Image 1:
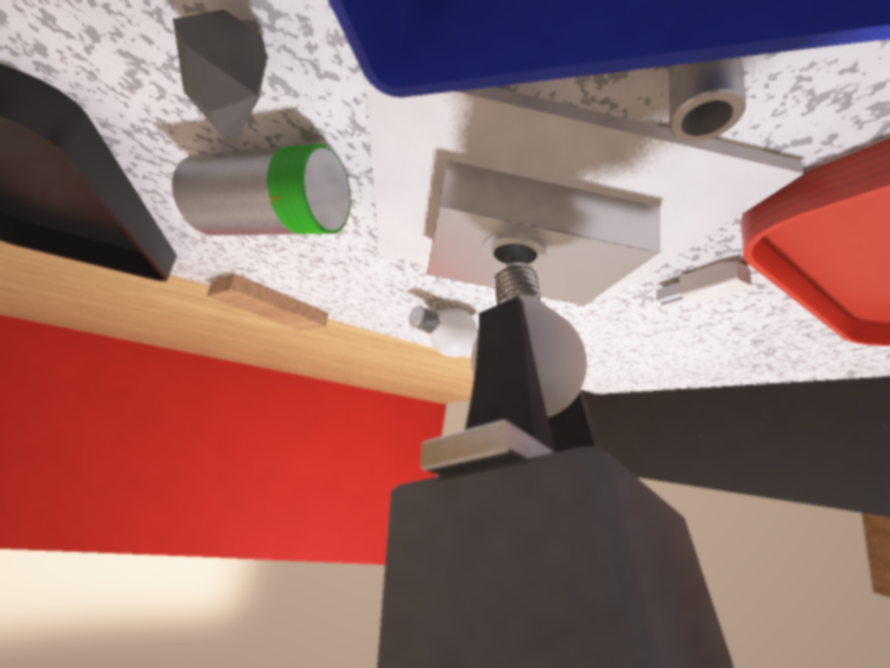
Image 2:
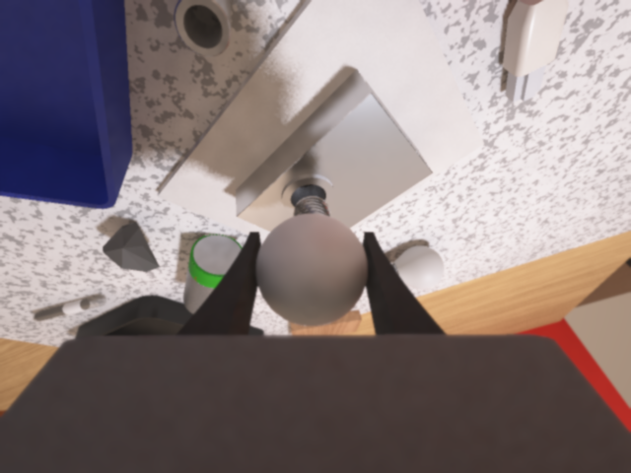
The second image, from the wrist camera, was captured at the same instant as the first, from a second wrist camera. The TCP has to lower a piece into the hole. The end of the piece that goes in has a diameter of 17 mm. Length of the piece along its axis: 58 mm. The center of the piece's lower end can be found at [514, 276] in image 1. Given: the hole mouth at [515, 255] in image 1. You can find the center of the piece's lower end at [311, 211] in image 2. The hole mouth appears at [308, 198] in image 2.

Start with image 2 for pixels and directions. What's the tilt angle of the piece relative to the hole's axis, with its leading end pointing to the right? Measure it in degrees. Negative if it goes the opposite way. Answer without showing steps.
6

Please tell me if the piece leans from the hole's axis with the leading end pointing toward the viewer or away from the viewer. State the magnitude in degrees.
away, 20°
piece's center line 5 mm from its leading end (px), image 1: [516, 286]
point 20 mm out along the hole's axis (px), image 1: [509, 301]
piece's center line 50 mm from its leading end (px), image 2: [311, 292]
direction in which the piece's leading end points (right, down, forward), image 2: [-0.01, -0.58, 0.82]
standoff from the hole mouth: 9.7 mm
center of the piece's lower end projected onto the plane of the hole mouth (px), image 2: [308, 196]
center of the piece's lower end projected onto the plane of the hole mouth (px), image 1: [517, 254]
